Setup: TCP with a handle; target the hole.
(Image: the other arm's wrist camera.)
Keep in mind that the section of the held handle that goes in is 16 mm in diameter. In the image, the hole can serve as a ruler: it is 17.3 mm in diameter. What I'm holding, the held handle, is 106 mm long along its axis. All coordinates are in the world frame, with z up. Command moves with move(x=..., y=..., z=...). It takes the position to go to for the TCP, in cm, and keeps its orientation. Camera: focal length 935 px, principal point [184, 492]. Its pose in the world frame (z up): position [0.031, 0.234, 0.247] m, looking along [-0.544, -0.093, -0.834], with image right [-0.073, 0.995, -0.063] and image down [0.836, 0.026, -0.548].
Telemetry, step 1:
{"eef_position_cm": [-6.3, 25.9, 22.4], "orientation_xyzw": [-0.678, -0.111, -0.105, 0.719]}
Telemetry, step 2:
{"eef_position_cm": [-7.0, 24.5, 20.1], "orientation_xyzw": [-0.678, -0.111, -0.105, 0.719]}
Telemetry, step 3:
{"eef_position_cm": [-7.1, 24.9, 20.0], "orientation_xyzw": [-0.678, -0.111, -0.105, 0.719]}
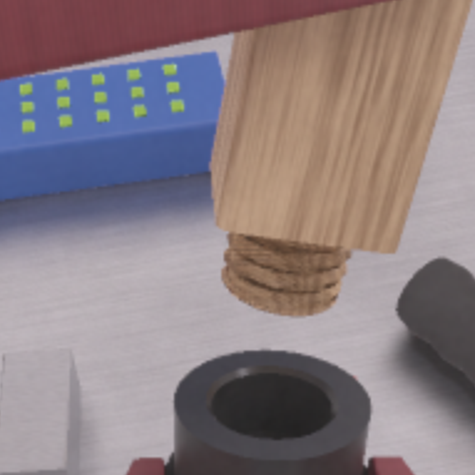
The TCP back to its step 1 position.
move(x=-6.3, y=25.9, z=22.4)
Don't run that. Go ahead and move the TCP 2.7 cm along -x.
move(x=-9.8, y=24.9, z=20.0)
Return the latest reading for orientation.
[-0.678, -0.111, -0.105, 0.719]
